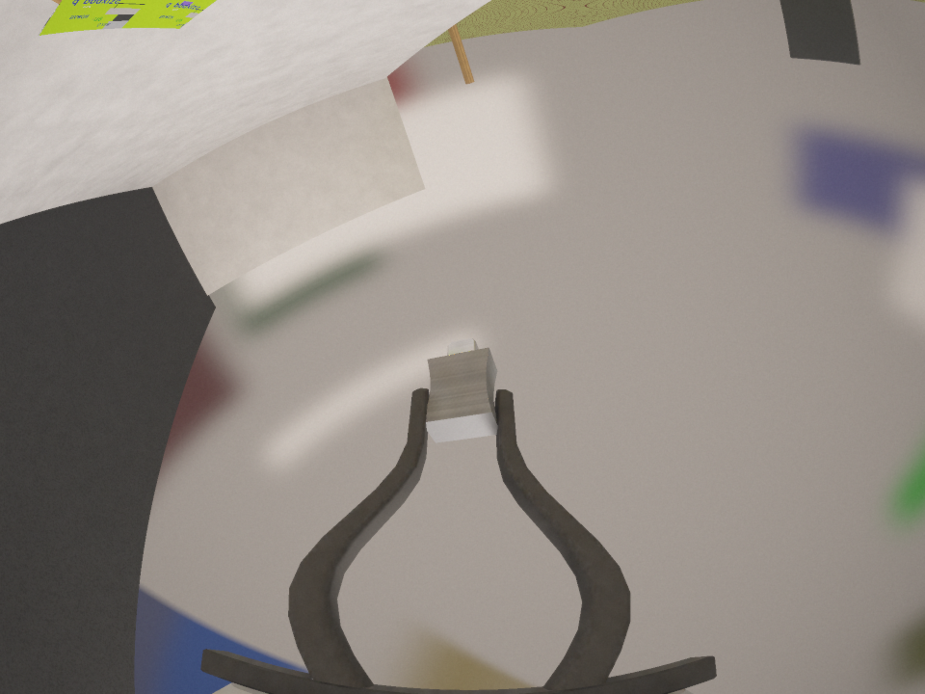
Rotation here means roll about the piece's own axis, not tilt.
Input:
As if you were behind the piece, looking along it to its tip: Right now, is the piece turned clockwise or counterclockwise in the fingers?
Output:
counterclockwise
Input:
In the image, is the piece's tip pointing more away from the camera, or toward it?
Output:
away
